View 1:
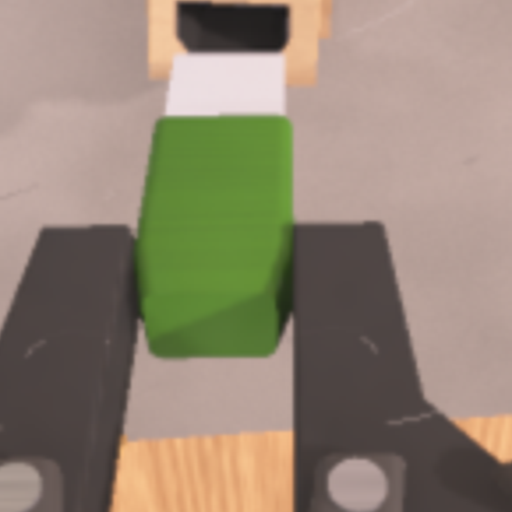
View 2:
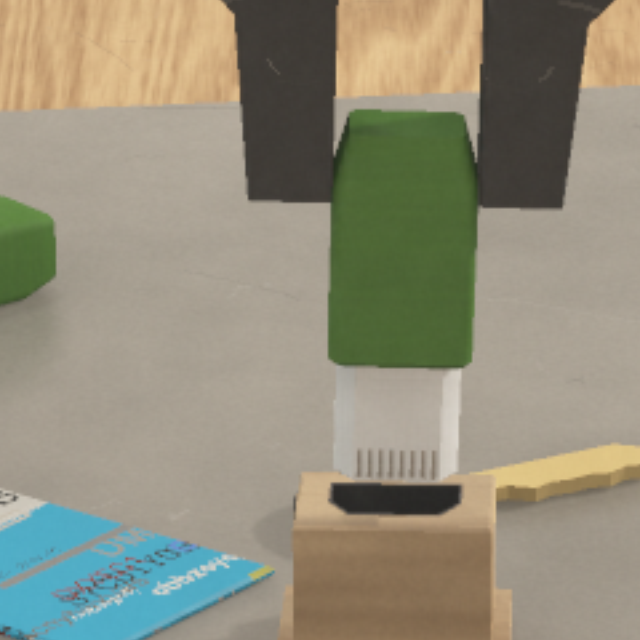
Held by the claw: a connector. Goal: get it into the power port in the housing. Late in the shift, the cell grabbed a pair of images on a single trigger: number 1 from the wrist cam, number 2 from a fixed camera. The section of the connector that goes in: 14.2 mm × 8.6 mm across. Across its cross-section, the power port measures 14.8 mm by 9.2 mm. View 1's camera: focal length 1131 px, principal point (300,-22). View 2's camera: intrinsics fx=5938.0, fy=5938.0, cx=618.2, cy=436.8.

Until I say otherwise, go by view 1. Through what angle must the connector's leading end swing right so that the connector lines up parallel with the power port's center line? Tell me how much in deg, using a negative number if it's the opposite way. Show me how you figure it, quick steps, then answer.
Leading end at (230,80)
30 mm back along its center line: (217,242)
If it were straight, that would be at (209,242)
The difference has a component of 8.6 px right
At about 9.19 px/mm, that's 8.6 / 9.19 = 0.9 mm
Its back end leans asin(0.9 / 30) = 2° that way, so its leading end points left
Answer: 2

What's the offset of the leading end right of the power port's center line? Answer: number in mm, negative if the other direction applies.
0.6

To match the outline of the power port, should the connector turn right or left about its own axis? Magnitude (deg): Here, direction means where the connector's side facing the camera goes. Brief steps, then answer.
Across its leading end, its midline runs from (176,80) to (284,79)
Matched to the power port, that would run from (176,78) to (284,81)
So it's rolled about 3° left
Answer: Right, 3 deg

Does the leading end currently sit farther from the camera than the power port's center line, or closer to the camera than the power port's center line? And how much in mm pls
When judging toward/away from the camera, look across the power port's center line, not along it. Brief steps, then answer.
View 1: leading end at (230,80), power port at (232,32)
View 2: leading end at (395,468), power port at (395,499)
Let g be the gap along the axis, d the offset away from view 1's camera, and s the offset to the right in view 1
s ≈ 0.6 mm
In view 1 it looks 6.2 mm out along the axis: 0.56 g + 0.83 d = 6.2
In view 2 it looks 3.6 mm out along the axis: 0.93 g - 0.37 d - 0.05 s = 3.6
Solving: g = 5.4 mm, d = 3.8 mm
Answer: Farther, 3.8 mm
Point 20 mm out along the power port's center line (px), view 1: (219,125)
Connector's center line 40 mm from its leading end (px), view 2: (406,139)
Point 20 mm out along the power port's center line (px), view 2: (395,338)
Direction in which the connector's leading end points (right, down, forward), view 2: [-0.05, 0.93, 0.36]
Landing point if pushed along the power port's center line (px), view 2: (395,512)
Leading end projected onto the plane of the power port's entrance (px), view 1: (233,56)

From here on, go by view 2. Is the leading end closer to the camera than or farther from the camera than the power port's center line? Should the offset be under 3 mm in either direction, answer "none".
Closer
